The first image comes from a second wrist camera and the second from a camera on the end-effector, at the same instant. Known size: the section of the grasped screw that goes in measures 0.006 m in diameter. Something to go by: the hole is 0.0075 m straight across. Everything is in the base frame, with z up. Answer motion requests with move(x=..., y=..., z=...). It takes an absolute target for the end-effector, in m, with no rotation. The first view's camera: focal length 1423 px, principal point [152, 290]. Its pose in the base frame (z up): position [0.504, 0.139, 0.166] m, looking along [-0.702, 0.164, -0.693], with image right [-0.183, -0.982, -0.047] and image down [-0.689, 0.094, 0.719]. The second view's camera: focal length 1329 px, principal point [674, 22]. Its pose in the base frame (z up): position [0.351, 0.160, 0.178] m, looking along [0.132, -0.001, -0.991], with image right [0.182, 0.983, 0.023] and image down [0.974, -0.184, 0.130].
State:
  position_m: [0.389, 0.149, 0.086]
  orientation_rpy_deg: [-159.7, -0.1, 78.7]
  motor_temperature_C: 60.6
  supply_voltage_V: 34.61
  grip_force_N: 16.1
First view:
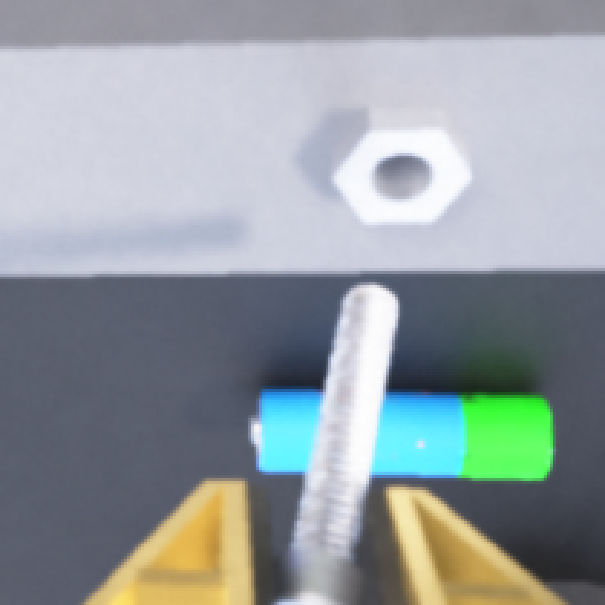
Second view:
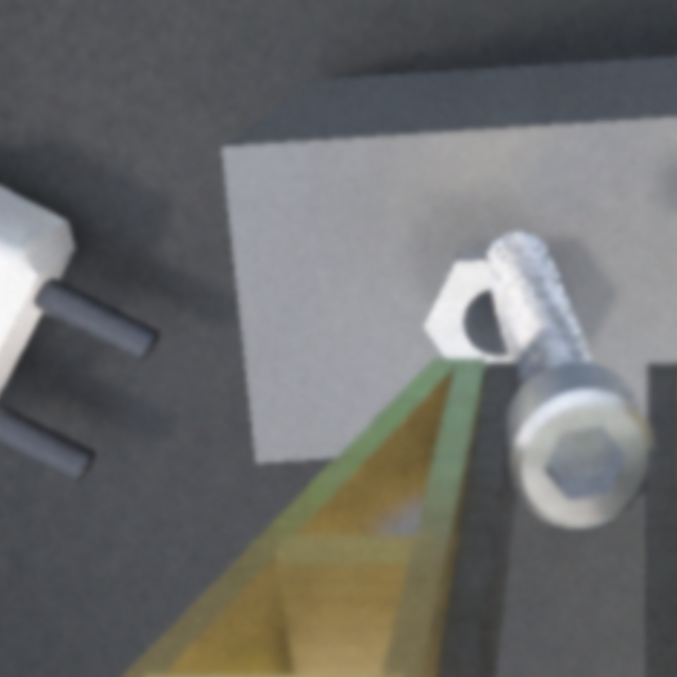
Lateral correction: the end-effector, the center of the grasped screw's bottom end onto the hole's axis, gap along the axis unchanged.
move(x=0.398, y=0.144, z=0.086)
